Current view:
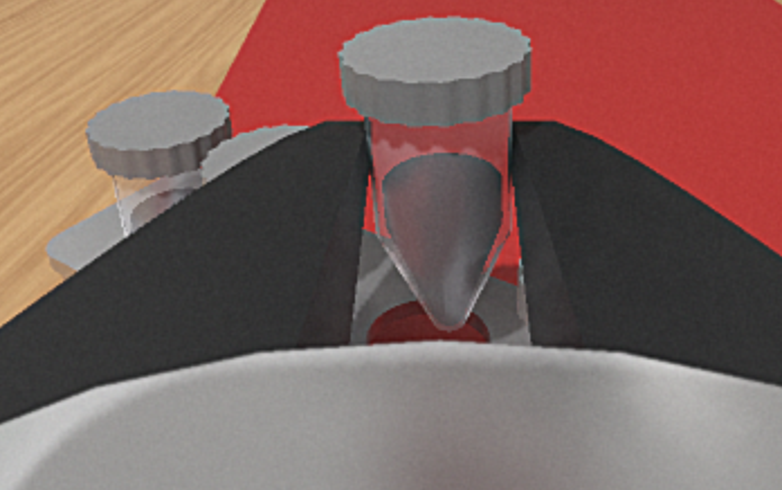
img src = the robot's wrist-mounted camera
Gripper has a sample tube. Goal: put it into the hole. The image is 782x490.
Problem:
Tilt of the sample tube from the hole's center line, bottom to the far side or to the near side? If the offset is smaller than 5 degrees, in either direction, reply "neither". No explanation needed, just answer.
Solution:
neither
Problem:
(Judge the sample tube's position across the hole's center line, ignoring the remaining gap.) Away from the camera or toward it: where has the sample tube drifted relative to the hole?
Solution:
Toward it
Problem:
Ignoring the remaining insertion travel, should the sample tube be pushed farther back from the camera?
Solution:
Yes.
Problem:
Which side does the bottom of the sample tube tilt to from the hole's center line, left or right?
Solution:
Right
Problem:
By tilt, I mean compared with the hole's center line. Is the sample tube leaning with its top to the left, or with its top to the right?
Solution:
Top to the left
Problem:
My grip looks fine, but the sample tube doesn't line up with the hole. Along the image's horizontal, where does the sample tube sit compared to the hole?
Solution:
To the right of it.
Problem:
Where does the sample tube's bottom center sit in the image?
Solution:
(449, 320)
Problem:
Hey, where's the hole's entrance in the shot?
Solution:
(428, 340)
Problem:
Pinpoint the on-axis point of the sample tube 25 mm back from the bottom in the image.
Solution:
(443, 200)
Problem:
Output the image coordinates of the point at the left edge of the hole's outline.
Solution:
(365, 340)
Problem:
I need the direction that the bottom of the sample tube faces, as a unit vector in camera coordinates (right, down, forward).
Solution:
[0.05, 0.90, 0.44]
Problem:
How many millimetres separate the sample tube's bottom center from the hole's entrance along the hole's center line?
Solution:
7 mm
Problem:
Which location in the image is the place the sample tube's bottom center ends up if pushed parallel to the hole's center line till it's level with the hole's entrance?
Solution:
(449, 351)
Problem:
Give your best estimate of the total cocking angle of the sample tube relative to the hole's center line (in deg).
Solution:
3 degrees
